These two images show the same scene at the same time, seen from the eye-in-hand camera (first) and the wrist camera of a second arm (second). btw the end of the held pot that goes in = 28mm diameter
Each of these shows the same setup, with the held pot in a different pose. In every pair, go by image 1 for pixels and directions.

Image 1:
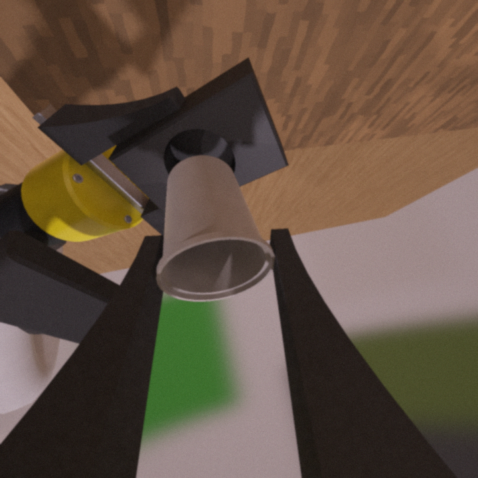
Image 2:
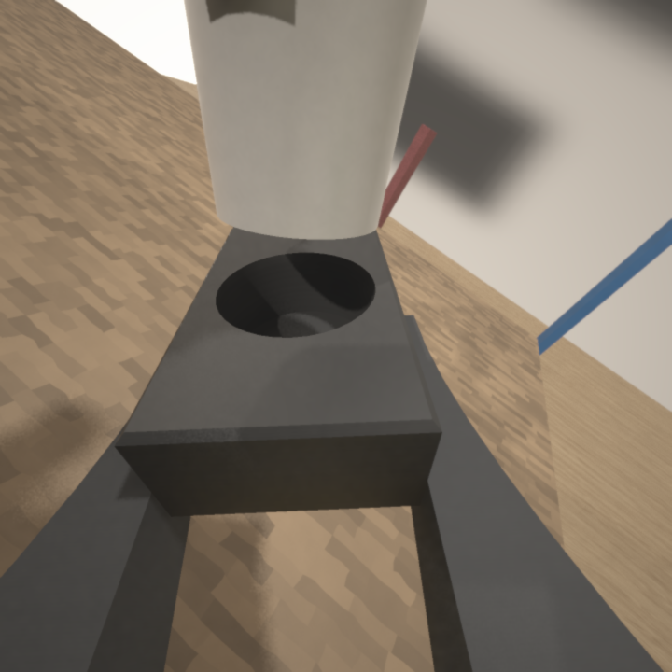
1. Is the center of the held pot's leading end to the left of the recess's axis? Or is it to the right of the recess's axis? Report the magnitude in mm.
1.9 mm right
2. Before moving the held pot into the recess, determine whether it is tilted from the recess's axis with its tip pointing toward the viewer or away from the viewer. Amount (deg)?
1 degree toward
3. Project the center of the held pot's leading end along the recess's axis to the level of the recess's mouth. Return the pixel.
(204, 166)

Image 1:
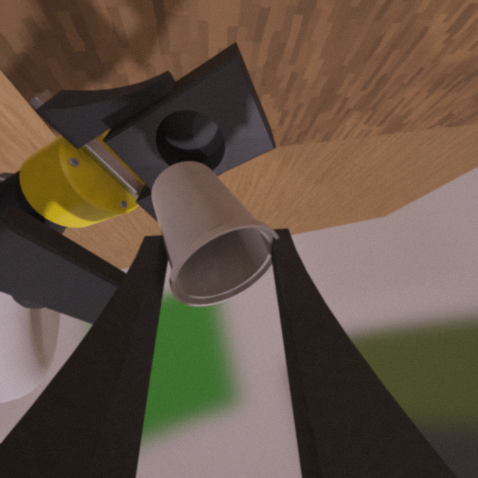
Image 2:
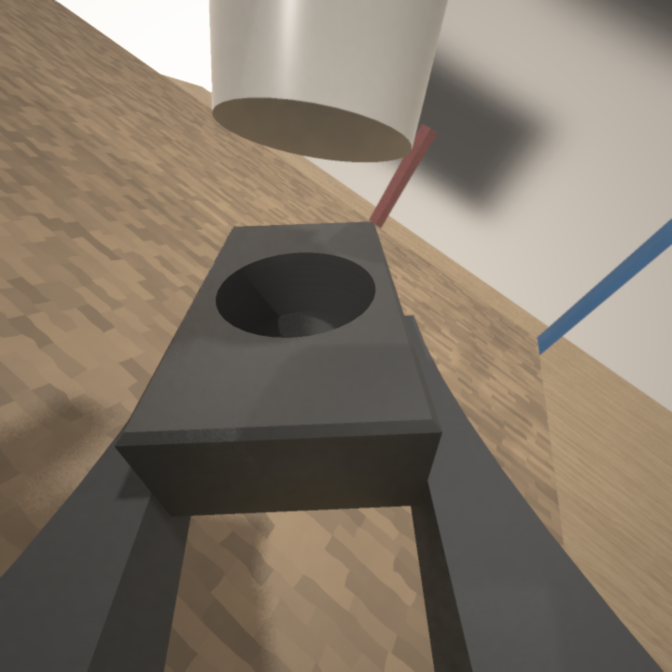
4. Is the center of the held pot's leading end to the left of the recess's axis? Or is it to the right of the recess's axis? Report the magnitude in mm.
1.6 mm right
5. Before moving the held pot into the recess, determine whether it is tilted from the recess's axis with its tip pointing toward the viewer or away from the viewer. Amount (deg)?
8 degrees away
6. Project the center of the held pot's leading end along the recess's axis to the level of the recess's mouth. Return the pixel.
(192, 158)

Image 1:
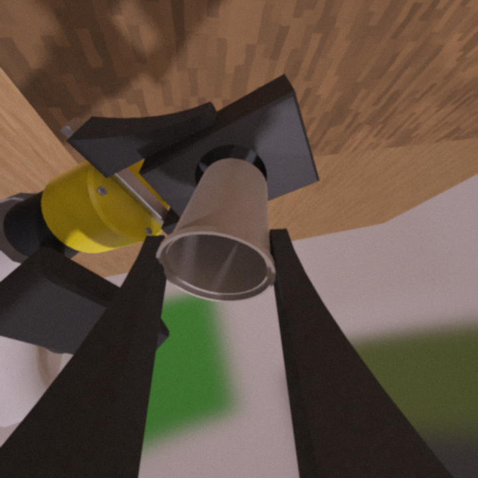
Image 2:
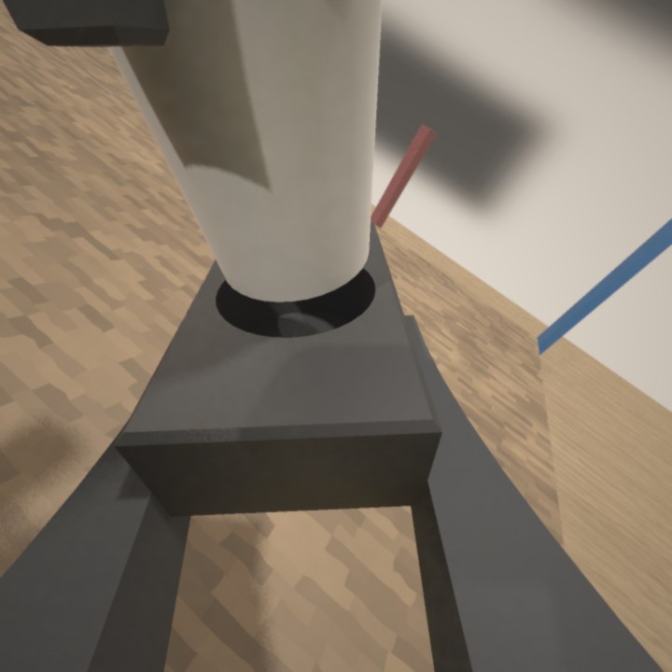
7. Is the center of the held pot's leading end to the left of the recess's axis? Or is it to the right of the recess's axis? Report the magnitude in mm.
1.1 mm right
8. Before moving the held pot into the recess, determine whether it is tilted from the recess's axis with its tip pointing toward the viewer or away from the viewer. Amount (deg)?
0 degrees
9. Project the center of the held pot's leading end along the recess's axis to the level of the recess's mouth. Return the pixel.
(233, 179)

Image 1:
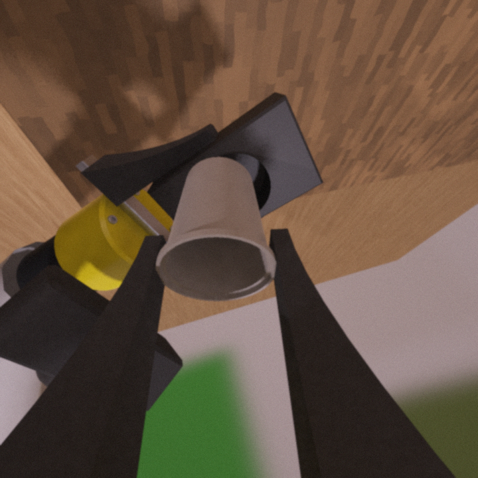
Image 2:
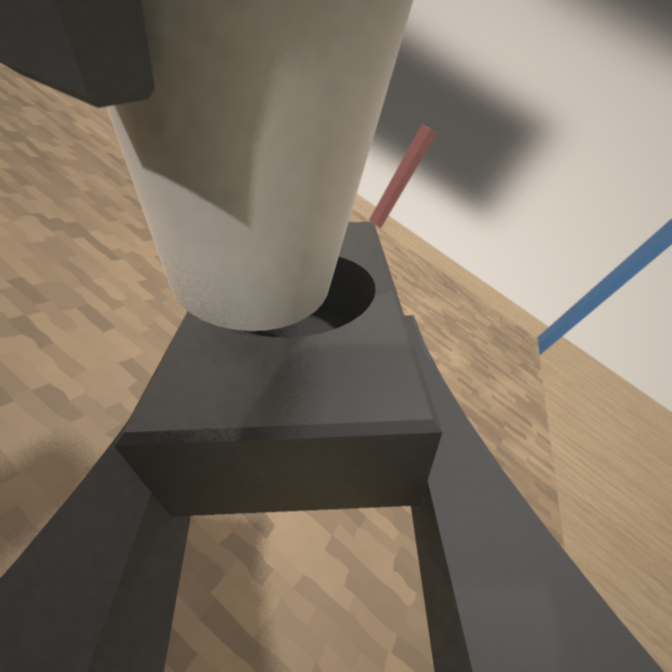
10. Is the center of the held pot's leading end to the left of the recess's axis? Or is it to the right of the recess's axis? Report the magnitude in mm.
7.1 mm left
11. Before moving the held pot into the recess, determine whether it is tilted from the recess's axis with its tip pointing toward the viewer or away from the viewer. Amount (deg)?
14 degrees toward
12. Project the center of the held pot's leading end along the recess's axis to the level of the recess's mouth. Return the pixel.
(219, 182)

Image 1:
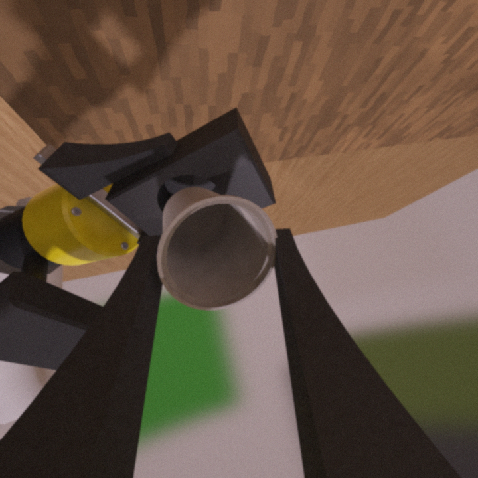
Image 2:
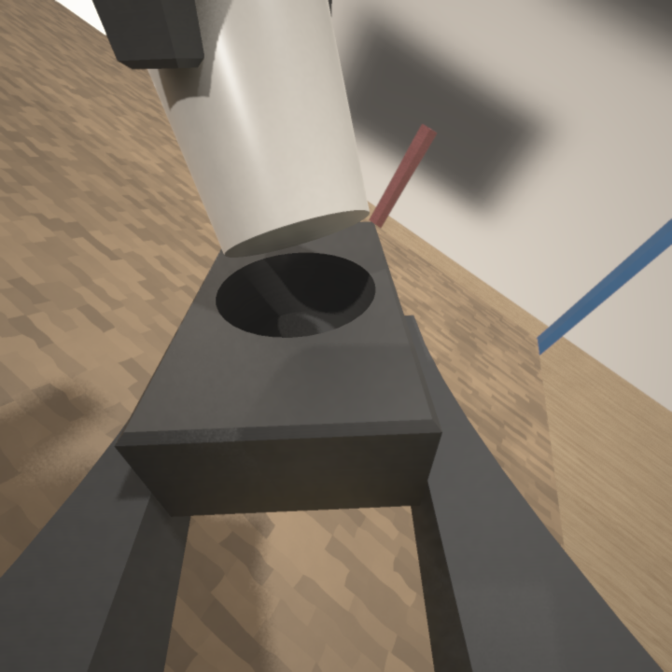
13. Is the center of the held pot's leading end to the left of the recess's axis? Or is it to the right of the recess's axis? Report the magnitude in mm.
2.3 mm right
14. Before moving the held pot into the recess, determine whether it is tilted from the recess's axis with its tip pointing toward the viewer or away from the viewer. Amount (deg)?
30 degrees away
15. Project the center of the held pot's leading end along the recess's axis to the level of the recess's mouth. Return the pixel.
(196, 203)
